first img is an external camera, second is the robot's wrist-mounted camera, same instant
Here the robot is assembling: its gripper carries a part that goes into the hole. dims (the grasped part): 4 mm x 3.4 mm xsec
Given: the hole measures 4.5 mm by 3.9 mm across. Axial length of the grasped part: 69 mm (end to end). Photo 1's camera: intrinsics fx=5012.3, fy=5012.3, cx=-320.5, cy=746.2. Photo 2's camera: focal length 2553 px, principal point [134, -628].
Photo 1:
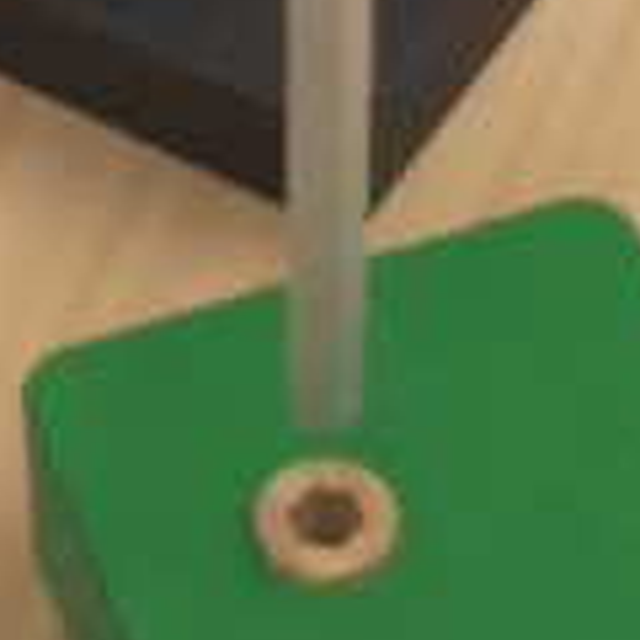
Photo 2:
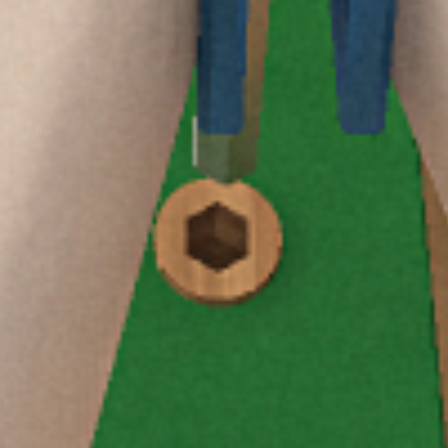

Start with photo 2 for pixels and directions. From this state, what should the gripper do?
It's lined up and straight, so guide it straight in.
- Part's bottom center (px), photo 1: [324, 410]
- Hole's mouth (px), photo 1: [325, 517]
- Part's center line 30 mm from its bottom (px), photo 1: [328, 43]
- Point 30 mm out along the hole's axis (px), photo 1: [331, 172]
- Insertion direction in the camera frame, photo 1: [0.10, 0.53, 0.84]
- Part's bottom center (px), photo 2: [225, 156]
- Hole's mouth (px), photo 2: [217, 236]
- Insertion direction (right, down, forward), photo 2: [0.00, 0.70, 0.72]
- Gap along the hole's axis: 10.0 mm
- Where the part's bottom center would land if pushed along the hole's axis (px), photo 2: [220, 236]
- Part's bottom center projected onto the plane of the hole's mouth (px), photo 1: [322, 518]
